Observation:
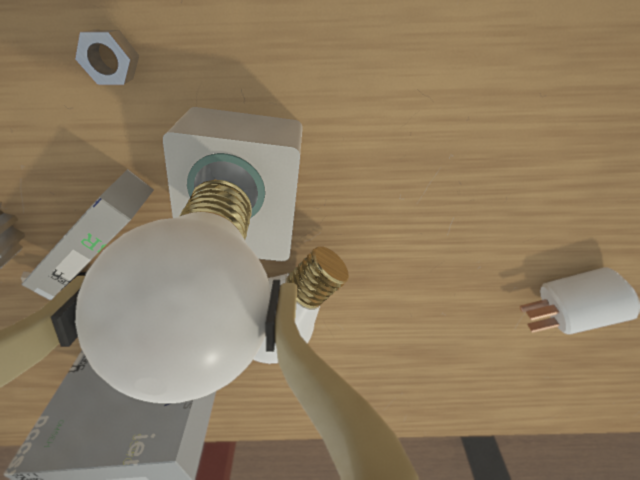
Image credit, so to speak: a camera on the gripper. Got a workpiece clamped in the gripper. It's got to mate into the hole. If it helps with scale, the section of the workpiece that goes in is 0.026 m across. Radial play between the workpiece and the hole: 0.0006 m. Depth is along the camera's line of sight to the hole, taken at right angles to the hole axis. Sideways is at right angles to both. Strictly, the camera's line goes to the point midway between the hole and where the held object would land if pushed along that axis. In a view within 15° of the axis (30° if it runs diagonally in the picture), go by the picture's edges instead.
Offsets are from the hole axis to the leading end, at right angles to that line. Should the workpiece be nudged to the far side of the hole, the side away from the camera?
No
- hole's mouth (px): [226, 191]
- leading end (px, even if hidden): [221, 205]
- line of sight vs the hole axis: 31 degrees
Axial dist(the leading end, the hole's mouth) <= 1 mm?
no
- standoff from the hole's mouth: 7.6 mm
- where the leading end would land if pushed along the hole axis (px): [225, 197]
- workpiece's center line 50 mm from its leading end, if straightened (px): [187, 289]
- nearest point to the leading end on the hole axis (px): [222, 199]
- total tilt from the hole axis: 1 degree
